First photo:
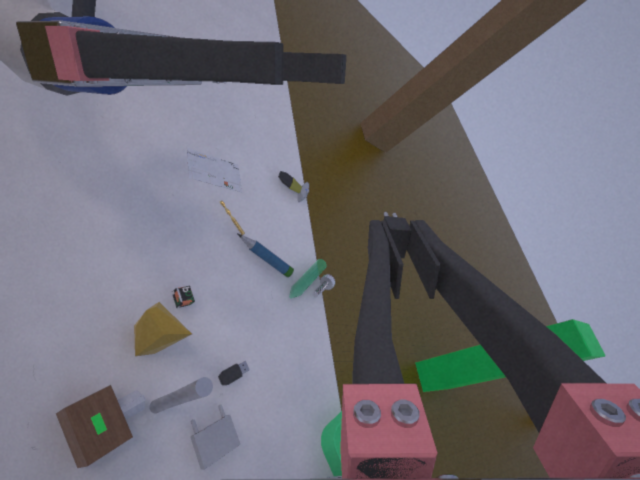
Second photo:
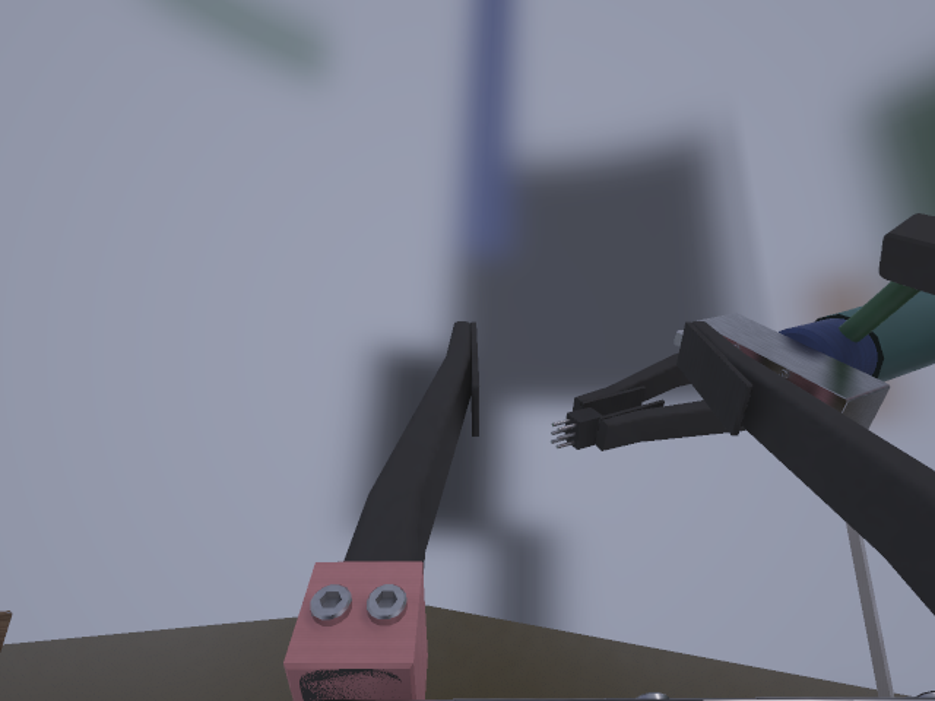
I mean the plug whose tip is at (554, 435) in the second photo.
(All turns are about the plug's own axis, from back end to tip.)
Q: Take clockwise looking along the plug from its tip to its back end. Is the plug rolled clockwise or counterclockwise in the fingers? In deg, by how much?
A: 6.7° counterclockwise

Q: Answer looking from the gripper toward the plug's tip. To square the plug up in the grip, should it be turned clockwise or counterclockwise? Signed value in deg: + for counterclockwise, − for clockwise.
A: 6.7
